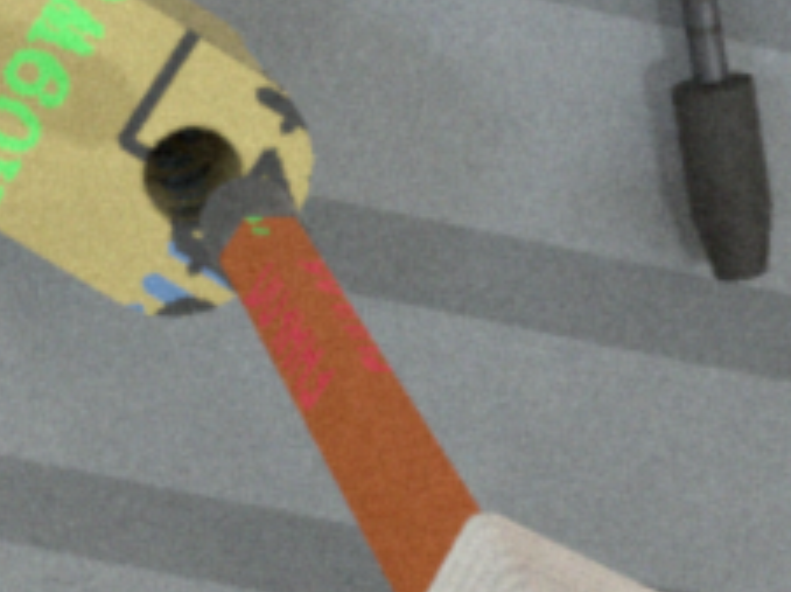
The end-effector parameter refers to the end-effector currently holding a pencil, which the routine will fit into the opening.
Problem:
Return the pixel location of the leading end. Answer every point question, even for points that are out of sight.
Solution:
(245, 218)

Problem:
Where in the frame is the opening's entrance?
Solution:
(193, 175)

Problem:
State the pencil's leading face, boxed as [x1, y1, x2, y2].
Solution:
[209, 184, 280, 252]

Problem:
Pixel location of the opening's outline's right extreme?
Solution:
(242, 175)

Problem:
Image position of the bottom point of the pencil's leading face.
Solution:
(243, 252)

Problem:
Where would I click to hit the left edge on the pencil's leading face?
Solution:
(209, 219)

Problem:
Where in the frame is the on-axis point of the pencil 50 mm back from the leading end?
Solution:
(384, 459)

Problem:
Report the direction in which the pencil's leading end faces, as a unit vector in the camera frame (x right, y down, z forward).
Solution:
[-0.08, -0.29, 0.95]

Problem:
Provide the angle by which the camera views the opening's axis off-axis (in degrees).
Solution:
14 deg

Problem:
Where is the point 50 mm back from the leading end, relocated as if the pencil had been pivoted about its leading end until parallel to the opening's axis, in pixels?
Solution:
(344, 400)

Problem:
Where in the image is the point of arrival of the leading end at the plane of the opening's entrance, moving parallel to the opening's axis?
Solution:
(213, 161)

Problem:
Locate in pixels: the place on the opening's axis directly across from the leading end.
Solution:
(222, 234)

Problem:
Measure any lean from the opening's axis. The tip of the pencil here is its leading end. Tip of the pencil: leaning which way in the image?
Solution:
Left

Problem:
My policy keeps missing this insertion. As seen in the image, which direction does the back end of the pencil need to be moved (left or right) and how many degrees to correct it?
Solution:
Left, 3 degrees

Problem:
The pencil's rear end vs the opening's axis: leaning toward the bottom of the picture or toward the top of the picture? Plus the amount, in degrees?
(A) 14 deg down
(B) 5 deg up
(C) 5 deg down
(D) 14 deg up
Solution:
C

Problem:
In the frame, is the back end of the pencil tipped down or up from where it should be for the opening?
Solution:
down

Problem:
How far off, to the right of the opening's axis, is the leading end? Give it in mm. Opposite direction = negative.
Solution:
2

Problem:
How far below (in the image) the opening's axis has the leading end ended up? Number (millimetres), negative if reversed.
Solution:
-1

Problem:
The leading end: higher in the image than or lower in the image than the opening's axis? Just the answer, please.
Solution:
higher

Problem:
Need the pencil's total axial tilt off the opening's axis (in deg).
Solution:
6 deg
